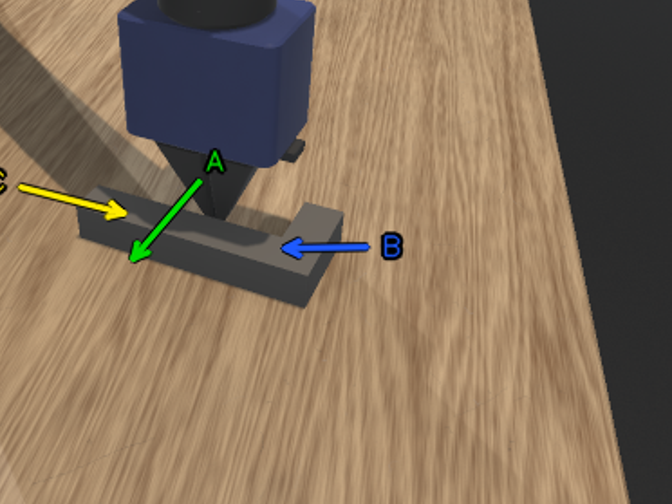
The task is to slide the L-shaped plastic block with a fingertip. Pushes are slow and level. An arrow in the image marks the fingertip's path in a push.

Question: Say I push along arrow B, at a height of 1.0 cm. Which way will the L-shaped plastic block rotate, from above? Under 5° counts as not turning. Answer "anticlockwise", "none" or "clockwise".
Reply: none
